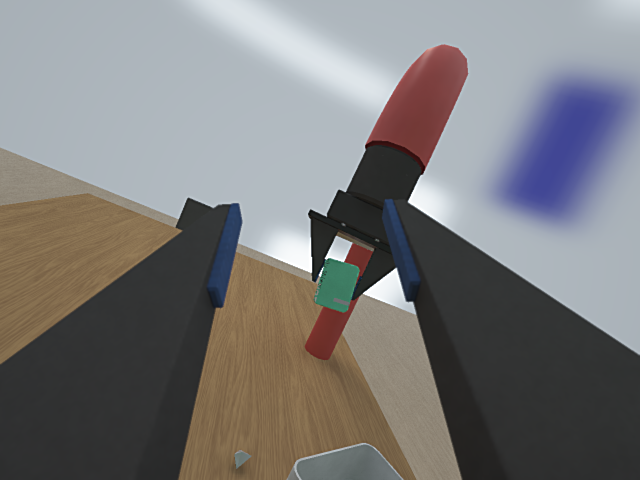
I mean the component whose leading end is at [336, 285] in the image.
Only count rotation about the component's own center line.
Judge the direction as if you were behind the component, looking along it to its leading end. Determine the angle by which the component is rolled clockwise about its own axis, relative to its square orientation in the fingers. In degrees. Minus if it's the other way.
8
